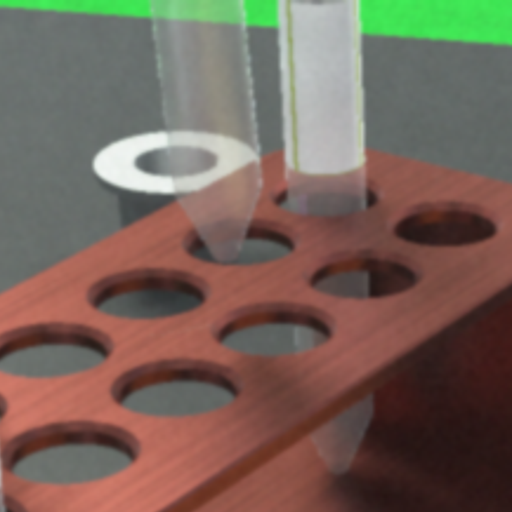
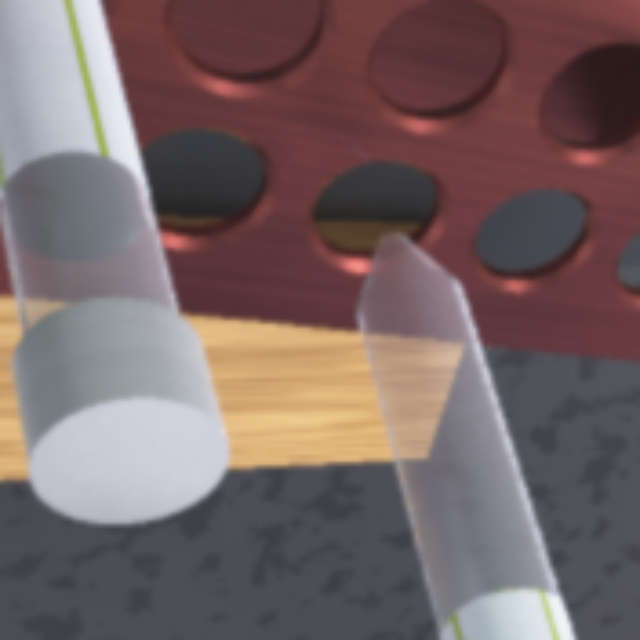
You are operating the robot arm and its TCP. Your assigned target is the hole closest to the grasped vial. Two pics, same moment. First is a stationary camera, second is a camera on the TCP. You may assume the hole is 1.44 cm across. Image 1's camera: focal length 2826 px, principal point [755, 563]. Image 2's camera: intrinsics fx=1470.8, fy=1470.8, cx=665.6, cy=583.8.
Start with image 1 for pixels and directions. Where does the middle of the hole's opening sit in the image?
[274, 328]
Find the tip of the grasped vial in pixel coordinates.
[225, 257]
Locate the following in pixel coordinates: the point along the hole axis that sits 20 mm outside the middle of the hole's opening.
[266, 184]
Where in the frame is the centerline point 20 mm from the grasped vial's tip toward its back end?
[209, 113]
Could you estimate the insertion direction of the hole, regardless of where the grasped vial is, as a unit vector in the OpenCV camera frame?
[-0.04, 0.86, 0.50]
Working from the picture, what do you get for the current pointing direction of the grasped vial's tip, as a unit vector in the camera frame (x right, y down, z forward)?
[0.00, 0.84, 0.55]
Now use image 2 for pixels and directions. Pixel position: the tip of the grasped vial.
[392, 242]
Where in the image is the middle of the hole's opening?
[378, 218]
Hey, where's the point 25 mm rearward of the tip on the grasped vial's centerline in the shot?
[442, 415]
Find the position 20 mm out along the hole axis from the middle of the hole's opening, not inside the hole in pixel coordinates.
[426, 346]
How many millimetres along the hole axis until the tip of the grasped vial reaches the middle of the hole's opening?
9.9 mm
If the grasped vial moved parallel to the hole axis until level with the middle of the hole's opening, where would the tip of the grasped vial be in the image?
[369, 180]
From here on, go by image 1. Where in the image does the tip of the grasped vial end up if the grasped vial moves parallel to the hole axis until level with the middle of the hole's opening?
[230, 327]
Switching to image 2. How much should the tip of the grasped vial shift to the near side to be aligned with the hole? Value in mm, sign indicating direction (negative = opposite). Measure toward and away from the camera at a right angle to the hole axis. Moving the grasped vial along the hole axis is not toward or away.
-5.6
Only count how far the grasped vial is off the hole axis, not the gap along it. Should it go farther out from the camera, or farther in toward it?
Farther out from the camera, 5.6 mm.
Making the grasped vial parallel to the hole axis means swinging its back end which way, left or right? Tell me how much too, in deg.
3° right
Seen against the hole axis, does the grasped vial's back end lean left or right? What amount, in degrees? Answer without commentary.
3° left
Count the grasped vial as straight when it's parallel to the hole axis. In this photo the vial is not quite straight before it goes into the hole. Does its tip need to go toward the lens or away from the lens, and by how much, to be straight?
Toward the lens, 2°
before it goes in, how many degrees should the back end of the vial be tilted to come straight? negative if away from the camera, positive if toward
-2°
